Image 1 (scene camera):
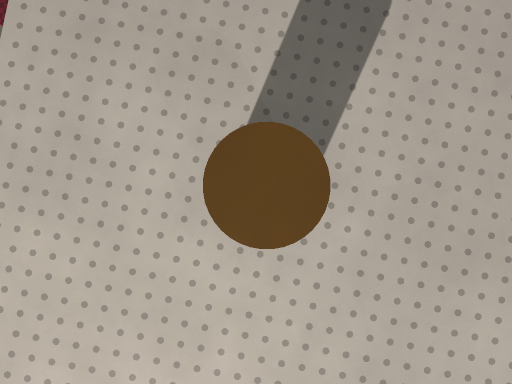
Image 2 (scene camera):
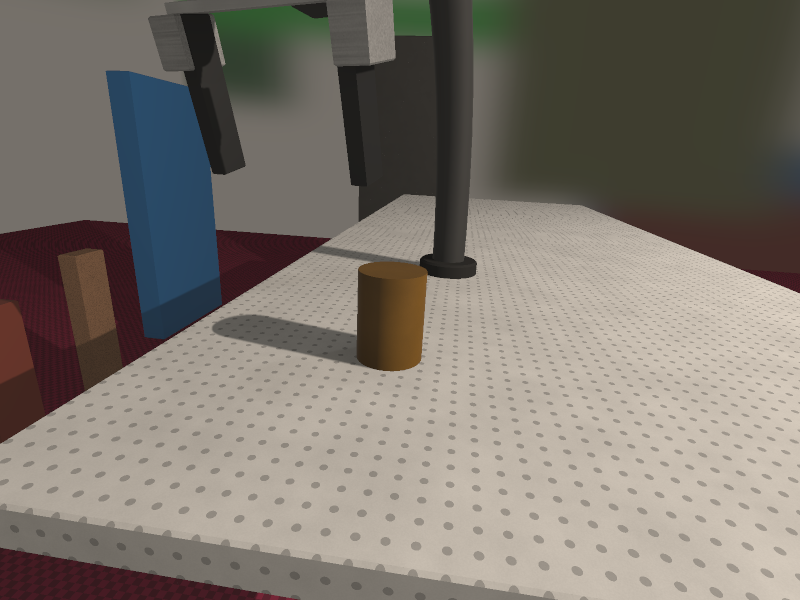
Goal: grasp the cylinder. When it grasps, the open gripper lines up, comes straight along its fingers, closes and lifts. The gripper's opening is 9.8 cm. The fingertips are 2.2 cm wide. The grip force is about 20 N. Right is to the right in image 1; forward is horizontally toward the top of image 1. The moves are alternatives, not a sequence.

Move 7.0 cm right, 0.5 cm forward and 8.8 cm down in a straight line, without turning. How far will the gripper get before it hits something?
About 10.0 cm

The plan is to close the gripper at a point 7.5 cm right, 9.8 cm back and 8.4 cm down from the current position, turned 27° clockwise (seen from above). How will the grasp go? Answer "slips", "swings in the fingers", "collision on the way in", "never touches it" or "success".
slips

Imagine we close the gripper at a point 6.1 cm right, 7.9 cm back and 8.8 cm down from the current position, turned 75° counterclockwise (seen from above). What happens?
It's held firmly, and lifts cleanly.

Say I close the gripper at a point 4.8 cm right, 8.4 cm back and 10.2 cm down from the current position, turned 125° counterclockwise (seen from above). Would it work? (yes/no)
yes

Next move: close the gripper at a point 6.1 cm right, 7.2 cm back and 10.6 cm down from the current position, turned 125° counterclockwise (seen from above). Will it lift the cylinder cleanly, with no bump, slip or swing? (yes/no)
yes

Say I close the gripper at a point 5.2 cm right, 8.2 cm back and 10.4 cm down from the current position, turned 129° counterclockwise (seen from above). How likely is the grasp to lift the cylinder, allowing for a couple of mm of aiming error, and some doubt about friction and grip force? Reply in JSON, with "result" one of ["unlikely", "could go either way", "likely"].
{"result": "likely"}
